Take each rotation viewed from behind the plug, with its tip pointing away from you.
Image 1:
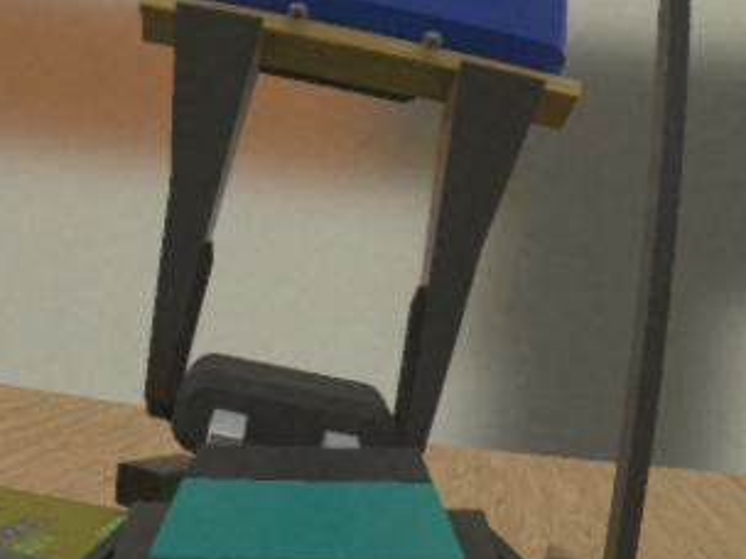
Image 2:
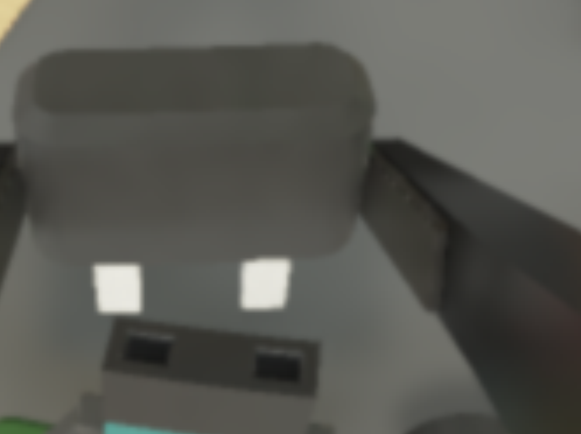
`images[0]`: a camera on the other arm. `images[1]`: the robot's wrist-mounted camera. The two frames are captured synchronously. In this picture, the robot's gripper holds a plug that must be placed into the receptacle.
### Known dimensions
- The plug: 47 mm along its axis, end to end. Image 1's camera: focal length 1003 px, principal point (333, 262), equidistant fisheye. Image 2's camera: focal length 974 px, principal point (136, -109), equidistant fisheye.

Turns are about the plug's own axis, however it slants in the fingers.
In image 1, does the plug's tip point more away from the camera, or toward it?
toward
